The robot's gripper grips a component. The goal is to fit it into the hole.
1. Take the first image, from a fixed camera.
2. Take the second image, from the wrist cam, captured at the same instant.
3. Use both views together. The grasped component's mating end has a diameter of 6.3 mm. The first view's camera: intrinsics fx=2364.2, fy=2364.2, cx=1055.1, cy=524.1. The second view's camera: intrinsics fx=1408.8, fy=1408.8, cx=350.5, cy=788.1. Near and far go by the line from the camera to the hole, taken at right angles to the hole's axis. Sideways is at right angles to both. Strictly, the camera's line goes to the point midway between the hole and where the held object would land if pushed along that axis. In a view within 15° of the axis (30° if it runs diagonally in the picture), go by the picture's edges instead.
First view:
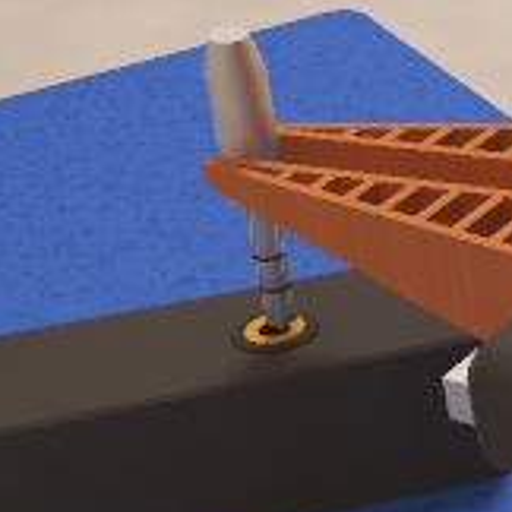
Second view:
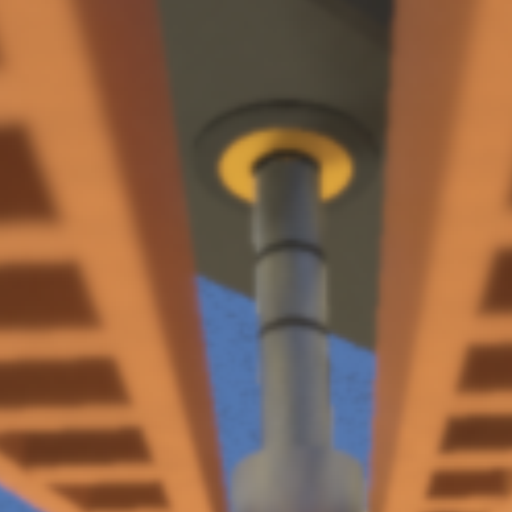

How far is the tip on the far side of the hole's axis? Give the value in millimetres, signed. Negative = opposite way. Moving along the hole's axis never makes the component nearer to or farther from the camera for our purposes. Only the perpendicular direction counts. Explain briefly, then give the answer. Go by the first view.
The first view: tip at [282, 322], hole at [274, 328]
The second view: tip at [287, 173], hole at [285, 169]
Let g be the gap along the axis, d the offset away from the first view's camera, and s the offset to the right in the first view
s ≈ 1.8 mm
In the first view it looks 0.9 mm out along the axis: 0.88 g + 0.47 d = 0.9
In the second view it looks 0.1 mm across the axis (right is positive): -0.69 d - 0.72 s = 0.1
Solving: g = 2.1 mm, d = -2.0 mm
Final answer: -2.0
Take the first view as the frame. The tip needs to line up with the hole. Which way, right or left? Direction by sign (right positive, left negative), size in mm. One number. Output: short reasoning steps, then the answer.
Tip at [282, 322], hole at [274, 328]
Gap along the axis ≈ 2.1 mm
Pushed straight in, it lands at [284, 331]
Its miss has a component of 8.8 px right
Scale that way ≈ 4.99 px/mm
Offset = 8.8 / 4.99 = 1.8 mm
Final answer: -1.8
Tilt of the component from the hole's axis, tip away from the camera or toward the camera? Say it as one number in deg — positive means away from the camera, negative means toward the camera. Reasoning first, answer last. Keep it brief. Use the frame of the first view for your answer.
If it were straight, the component would be seen about 62° from end-on
It's seen about 59° from end-on
Its rear end leans 62 - 59 = 3° toward the camera, so its tip points away from the camera
Final answer: 3
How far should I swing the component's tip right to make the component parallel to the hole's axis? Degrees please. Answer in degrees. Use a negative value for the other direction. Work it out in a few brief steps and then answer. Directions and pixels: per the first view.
Tip at [282, 322]
50 mm back along its center line: [241, 105]
If it were straight, that would be at [230, 101]
The difference has a component of 9.3 px right
At about 5.33 px/mm, that's 9.3 / 5.33 = 1.7 mm
Its rear end leans asin(1.7 / 50) = 2° that way, so its tip points left
Final answer: 2
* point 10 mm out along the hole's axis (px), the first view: [264, 286]
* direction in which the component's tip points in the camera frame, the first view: [-0.04, 0.80, 0.60]
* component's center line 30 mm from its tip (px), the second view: [298, 475]
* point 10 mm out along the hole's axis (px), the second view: [288, 268]
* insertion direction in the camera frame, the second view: [-0.03, -0.99, 0.16]
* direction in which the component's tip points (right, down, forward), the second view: [-0.04, -0.98, 0.22]
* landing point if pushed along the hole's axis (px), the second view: [286, 152]
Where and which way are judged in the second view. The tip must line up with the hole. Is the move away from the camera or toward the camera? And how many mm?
away, 2.7 mm
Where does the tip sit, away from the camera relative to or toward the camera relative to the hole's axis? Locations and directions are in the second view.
toward
